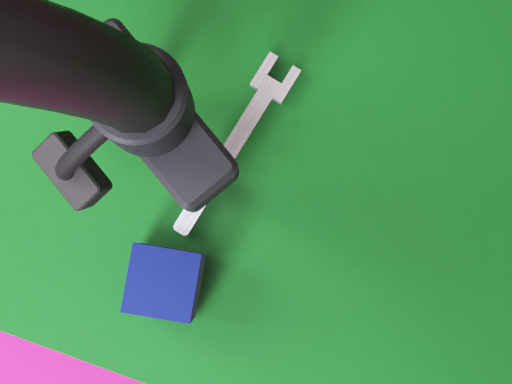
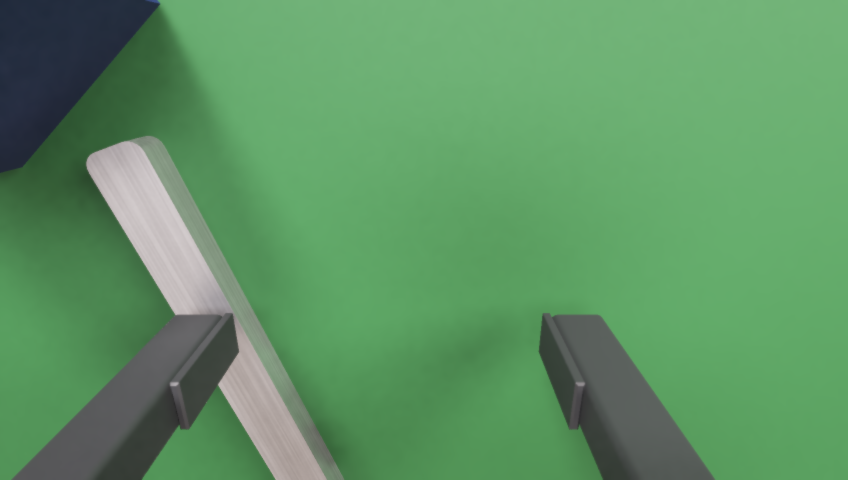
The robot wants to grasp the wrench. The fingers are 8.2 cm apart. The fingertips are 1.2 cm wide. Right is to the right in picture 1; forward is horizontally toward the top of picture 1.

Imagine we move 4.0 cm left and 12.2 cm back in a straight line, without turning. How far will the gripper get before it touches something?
About 5.7 cm
